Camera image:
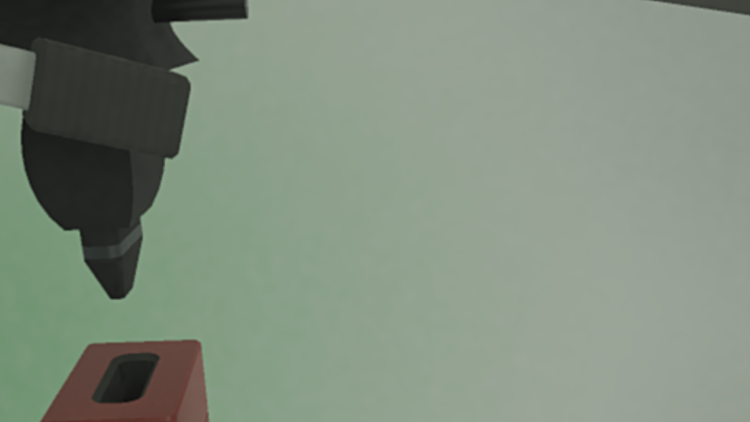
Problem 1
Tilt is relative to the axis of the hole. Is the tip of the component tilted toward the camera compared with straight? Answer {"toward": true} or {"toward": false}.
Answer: {"toward": true}
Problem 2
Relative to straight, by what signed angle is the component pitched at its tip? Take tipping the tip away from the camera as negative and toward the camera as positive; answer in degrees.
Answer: +3°
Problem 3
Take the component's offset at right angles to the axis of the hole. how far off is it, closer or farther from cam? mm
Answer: farther, 3 mm
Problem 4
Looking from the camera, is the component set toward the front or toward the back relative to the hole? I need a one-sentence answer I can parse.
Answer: It is set toward the back.
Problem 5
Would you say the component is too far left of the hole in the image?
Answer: No
